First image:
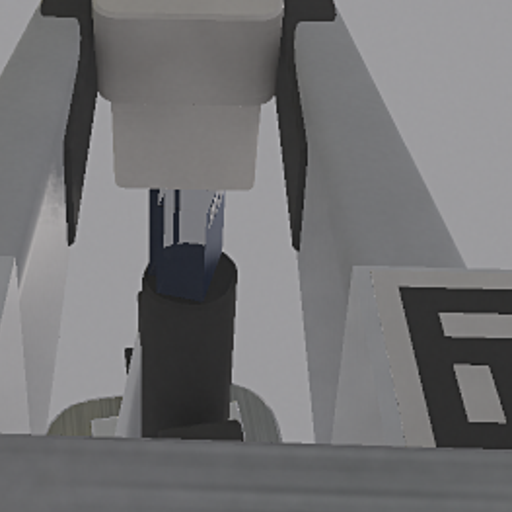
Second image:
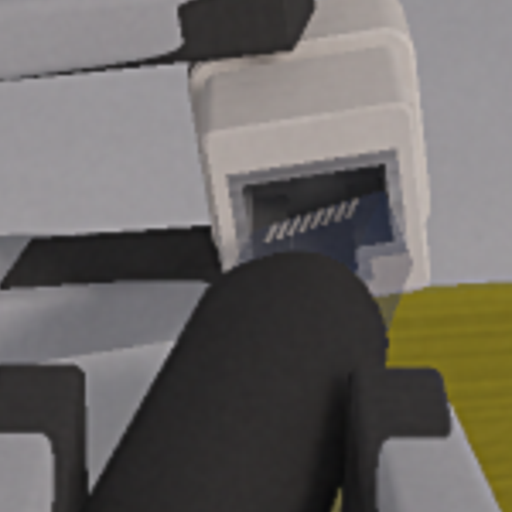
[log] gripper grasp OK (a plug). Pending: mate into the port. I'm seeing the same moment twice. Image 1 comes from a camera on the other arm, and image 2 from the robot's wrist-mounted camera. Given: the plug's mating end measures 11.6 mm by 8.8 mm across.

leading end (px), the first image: (193, 185)
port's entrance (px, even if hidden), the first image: (185, 138)
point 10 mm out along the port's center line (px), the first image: (184, 189)
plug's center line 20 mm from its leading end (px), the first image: (189, 299)
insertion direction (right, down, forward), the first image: [-0.01, -0.76, -0.66]
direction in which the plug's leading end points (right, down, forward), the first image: [0.01, -0.89, -0.45]
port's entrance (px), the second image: (318, 213)
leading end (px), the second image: (332, 245)
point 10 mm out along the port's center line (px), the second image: (323, 260)
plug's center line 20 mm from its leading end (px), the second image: (277, 363)
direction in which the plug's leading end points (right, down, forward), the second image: [0.28, -0.54, 0.79]
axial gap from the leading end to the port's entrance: 10.1 mm
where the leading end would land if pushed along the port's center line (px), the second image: (326, 199)
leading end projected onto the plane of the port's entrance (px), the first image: (194, 133)
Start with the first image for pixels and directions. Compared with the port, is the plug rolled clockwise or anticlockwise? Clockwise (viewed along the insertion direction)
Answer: anticlockwise
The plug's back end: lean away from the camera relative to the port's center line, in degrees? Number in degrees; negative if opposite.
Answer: -14.2
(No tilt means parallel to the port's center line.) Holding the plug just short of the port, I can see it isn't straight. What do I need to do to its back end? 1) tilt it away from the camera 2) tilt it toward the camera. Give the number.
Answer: 1
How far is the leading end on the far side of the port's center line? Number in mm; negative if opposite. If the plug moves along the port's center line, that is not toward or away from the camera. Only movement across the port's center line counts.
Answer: 0.9
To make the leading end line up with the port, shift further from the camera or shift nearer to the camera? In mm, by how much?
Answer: 0.9 mm nearer
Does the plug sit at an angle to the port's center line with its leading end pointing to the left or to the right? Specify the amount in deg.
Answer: 0.4° right
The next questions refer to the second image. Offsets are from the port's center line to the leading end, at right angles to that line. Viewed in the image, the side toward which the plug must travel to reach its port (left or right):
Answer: Left
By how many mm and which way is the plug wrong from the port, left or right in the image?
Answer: 0.9 mm right
